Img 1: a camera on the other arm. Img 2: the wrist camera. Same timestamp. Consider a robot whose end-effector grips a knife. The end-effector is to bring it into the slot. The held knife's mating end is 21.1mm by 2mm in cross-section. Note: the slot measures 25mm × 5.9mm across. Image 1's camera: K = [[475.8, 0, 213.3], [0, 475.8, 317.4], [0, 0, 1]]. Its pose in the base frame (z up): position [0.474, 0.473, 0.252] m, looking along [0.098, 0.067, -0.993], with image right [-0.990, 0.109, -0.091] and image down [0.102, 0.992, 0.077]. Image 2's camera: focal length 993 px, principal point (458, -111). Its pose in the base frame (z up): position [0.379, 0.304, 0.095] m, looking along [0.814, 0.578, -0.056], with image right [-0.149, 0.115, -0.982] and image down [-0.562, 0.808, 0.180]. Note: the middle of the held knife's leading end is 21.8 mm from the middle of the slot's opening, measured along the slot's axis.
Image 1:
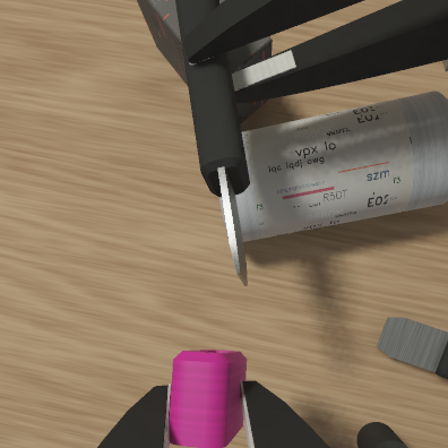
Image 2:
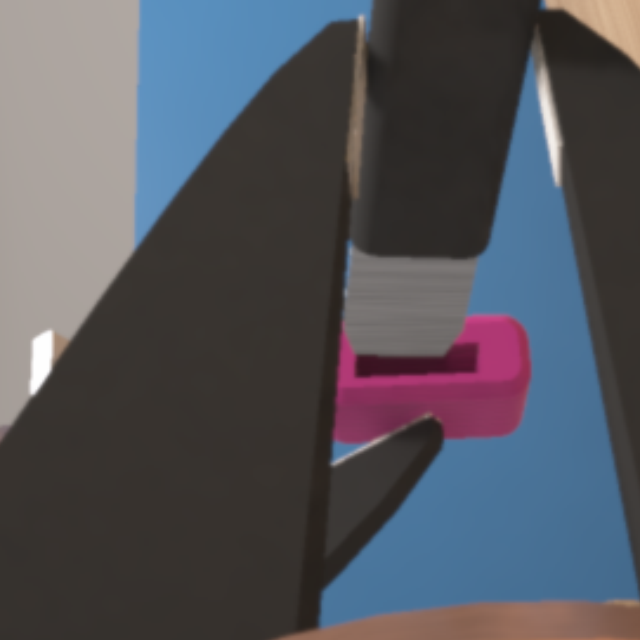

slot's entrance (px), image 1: (217, 351)
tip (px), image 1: (242, 279)
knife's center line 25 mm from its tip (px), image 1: (230, 201)
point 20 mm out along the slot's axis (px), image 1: (221, 286)
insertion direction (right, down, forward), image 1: [-0.06, 1.00, -0.04]
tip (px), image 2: (398, 352)
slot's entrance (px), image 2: (417, 359)
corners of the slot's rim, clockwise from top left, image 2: (355, 347), (479, 342), (481, 372), (354, 377)
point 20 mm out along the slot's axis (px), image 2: (418, 316)
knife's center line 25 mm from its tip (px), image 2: (414, 258)
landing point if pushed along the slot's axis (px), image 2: (399, 398)
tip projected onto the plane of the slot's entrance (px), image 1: (238, 353)
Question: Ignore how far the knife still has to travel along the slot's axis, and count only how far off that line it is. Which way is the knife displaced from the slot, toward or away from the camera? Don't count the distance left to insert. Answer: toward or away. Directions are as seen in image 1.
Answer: toward
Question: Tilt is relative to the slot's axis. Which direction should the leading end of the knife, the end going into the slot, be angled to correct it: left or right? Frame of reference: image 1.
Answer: left
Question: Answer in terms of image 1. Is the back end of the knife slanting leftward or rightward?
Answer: It slants leftward.
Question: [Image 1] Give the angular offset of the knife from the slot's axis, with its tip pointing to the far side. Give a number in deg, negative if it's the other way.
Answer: -8.6
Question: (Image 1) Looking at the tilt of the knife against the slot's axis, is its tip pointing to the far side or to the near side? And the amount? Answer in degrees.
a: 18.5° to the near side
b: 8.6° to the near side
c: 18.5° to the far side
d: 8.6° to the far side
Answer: b
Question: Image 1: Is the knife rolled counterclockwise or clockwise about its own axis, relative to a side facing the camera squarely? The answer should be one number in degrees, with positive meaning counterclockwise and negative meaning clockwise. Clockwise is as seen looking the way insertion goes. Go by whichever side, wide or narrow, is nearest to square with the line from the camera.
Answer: -5.9
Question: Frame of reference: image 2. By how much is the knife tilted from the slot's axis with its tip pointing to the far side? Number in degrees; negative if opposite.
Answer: -13.1
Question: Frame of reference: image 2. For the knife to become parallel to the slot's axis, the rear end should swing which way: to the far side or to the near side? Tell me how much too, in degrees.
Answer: 13.1° to the near side
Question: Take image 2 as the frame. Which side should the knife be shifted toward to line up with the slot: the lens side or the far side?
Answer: the far side
